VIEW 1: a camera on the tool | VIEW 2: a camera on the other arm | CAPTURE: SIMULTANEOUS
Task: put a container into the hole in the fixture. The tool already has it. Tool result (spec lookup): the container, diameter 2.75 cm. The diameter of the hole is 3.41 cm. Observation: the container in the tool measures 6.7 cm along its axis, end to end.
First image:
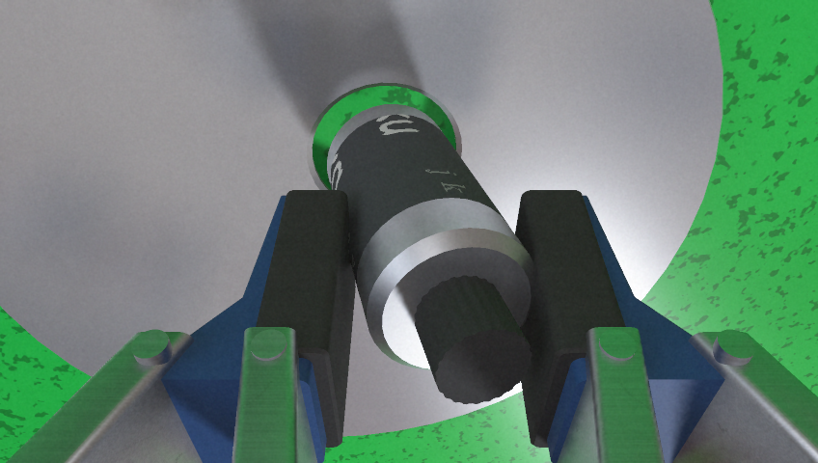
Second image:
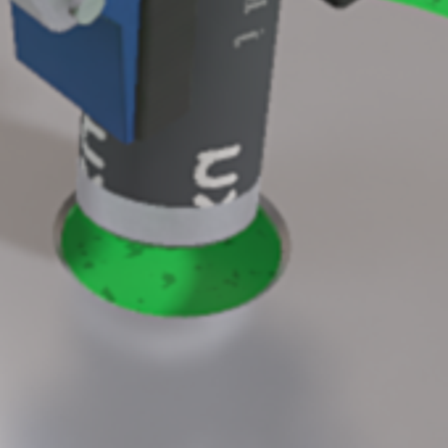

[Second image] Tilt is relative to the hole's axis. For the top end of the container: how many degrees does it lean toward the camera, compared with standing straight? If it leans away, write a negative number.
-9.0°
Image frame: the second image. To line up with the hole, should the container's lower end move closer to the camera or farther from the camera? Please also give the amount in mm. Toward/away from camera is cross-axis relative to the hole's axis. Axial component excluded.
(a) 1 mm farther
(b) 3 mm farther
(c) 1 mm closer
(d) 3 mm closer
c
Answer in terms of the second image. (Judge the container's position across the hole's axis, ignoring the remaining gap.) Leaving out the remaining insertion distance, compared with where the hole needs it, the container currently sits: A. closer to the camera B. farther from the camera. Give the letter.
B
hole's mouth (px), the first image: (385, 155)
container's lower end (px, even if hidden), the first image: (386, 159)
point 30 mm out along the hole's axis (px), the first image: (397, 234)
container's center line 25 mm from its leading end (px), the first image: (412, 213)
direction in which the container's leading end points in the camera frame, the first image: [-0.23, -0.52, 0.82]
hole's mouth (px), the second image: (172, 236)
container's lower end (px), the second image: (165, 208)
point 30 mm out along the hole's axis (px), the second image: (185, 78)
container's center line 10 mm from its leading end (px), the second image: (170, 150)
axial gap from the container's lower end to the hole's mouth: 5 mm
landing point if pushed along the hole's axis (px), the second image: (163, 231)
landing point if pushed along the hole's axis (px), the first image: (385, 149)
